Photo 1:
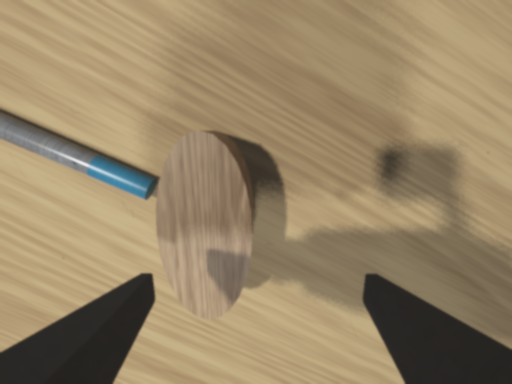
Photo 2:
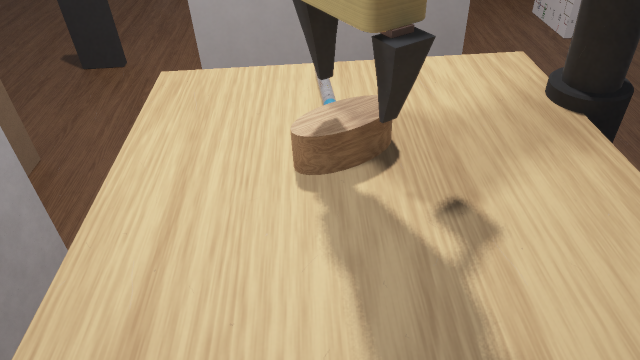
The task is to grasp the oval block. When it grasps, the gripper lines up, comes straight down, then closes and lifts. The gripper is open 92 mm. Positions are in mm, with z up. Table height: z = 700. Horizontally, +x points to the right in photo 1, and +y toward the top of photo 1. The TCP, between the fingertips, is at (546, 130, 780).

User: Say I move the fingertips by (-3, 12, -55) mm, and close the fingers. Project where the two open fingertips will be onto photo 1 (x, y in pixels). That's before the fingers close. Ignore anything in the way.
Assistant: (182, 216) and (324, 216)

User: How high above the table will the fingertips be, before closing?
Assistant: 24 mm

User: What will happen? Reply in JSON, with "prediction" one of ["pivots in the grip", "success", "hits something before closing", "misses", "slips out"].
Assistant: {"prediction": "hits something before closing"}

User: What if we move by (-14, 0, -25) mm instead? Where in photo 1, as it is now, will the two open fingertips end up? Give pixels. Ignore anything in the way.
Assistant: (146, 256) and (317, 257)

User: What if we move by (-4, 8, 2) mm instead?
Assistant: (140, 272) and (358, 272)
